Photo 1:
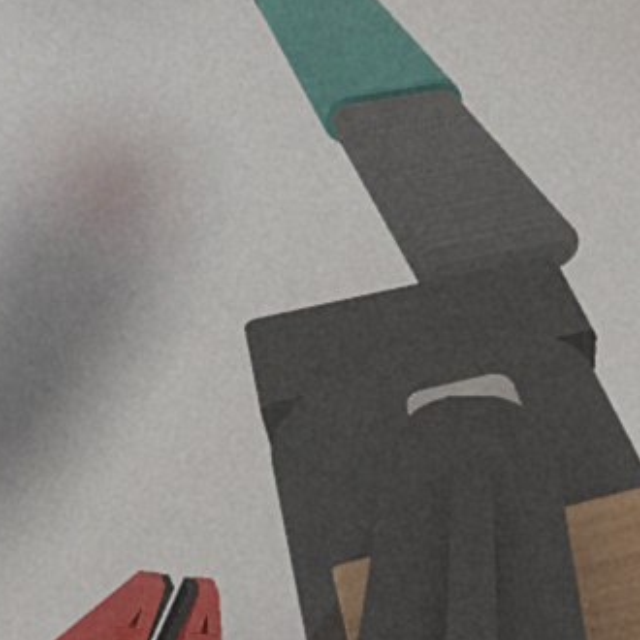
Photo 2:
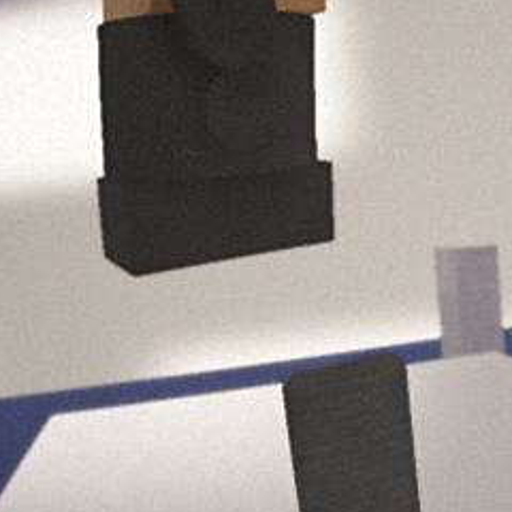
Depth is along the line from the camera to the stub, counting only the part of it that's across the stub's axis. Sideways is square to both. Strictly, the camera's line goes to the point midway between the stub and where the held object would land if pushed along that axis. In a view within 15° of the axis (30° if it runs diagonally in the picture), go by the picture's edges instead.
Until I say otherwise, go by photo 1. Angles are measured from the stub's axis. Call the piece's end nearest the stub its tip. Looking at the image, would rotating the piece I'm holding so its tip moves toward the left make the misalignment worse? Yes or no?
No
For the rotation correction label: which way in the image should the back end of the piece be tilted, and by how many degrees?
Right, 6°
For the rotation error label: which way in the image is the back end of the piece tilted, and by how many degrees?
Left, 6°
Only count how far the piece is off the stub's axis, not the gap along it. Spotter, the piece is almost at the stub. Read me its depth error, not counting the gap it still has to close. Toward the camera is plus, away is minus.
+12 mm
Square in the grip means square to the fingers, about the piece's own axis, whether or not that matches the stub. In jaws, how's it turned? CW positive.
-3°
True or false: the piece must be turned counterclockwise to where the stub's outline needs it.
False
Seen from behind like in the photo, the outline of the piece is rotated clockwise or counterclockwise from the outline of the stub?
counterclockwise
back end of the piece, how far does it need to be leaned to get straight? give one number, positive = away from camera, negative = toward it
-8°
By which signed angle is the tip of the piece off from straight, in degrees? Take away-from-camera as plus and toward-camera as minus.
-8°
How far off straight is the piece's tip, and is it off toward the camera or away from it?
8°, toward the camera
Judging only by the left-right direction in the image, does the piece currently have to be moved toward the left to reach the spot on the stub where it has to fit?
No
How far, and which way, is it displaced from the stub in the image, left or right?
15 mm left
